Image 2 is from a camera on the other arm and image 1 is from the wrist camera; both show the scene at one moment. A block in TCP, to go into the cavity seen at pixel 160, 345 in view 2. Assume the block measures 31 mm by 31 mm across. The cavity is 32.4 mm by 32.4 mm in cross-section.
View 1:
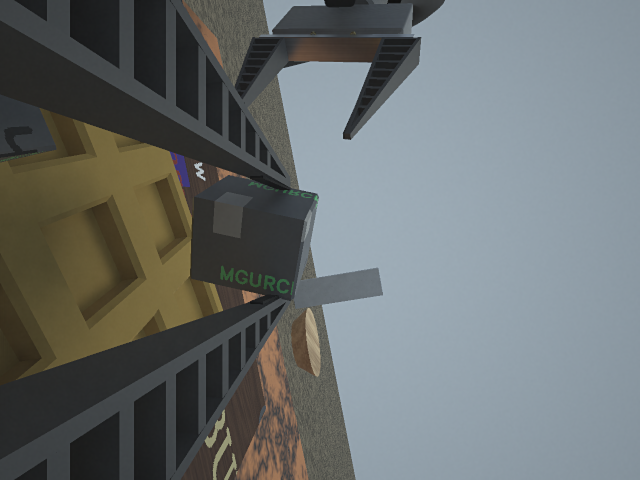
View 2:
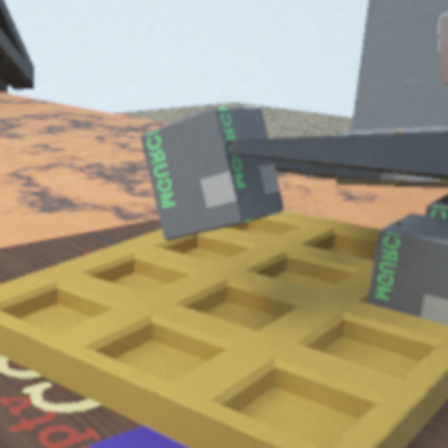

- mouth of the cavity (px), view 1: (166, 215)
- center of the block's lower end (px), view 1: (208, 223)
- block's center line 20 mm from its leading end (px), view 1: (259, 234)
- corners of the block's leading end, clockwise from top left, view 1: (192, 198), (225, 177), (220, 242), (190, 274)
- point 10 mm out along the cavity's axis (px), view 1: (186, 211)
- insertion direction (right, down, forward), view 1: [-0.98, 0.17, 0.12]
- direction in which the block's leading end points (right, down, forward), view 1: [-0.98, -0.21, 0.04]
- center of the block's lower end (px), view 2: (225, 226)
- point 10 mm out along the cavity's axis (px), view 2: (161, 318)
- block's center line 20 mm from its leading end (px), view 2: (212, 171)
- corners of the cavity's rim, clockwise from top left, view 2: (92, 346), (152, 317), (227, 344), (169, 378)
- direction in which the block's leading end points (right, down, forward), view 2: [0.24, 0.97, 0.05]
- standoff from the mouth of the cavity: 34 mm
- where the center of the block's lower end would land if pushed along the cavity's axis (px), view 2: (218, 315)
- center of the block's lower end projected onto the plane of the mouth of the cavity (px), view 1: (126, 239)
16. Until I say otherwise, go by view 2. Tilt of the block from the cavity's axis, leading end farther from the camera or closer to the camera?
closer
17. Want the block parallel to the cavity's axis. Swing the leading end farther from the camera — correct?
yes
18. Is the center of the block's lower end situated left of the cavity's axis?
no
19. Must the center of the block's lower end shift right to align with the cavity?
no
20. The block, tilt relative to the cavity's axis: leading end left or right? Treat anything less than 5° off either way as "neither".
right
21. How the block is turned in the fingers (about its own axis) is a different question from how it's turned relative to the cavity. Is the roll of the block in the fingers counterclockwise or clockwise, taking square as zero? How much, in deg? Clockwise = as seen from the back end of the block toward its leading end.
24° counterclockwise
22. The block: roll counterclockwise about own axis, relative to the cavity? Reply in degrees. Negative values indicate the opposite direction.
3
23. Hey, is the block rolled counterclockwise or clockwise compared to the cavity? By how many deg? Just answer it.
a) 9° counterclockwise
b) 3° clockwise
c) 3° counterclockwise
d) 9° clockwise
c
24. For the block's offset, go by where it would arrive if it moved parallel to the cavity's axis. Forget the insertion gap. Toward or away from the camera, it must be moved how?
Toward the camera
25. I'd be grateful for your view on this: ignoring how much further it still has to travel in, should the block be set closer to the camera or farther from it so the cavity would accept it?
closer
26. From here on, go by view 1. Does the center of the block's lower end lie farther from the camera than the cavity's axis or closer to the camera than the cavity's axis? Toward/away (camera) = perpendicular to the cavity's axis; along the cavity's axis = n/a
closer
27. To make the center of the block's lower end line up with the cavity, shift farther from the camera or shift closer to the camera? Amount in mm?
34 mm farther
